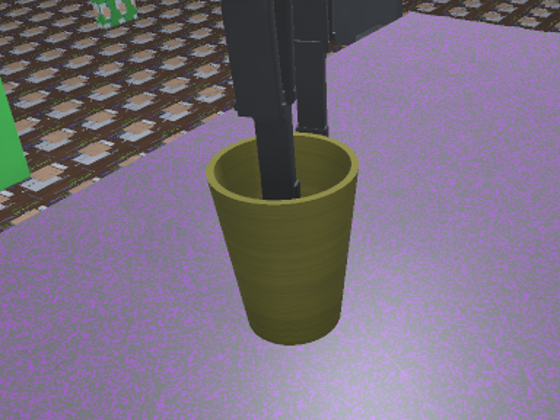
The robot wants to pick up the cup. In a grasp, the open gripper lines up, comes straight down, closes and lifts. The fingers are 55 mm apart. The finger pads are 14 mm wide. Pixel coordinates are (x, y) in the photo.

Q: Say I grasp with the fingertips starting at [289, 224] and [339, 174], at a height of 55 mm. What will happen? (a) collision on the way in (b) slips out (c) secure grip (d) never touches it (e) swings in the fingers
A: c
